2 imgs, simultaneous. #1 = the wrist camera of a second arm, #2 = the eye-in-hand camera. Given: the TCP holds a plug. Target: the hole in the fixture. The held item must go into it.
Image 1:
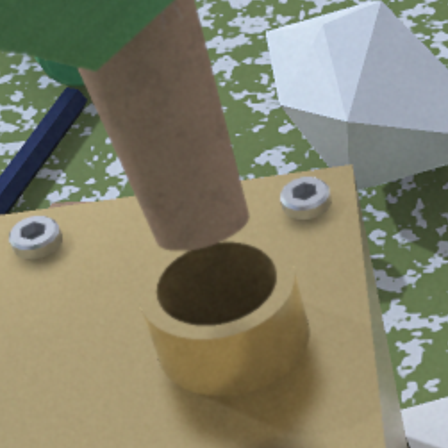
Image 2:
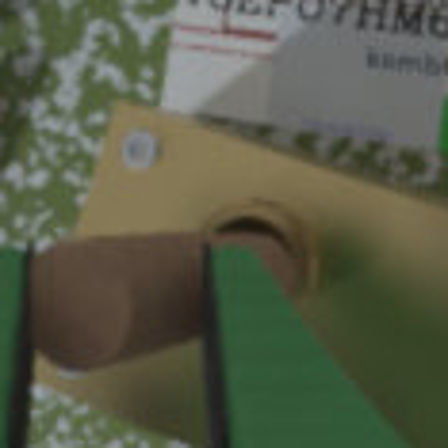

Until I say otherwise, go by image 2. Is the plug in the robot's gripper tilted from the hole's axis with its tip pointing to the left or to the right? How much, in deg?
17 deg right
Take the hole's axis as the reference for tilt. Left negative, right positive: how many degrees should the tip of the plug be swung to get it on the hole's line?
-17°
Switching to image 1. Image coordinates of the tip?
[202, 227]
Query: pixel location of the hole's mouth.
[216, 283]
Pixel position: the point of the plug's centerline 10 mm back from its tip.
[168, 129]
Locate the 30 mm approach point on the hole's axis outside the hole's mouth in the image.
[141, 27]
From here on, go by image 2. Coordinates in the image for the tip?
[259, 273]
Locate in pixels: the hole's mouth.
[248, 264]
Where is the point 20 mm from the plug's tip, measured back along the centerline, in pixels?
[175, 287]
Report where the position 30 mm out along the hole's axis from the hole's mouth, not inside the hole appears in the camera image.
[200, 286]
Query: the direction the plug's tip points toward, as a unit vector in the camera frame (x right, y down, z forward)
[0.54, 0.12, 0.84]
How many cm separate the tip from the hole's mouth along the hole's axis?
0.96 cm
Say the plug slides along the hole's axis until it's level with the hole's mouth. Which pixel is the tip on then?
[271, 266]
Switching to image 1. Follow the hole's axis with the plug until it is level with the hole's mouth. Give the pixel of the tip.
[224, 301]
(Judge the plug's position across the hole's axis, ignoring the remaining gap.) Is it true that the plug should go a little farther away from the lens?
Yes
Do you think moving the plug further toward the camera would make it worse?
Yes
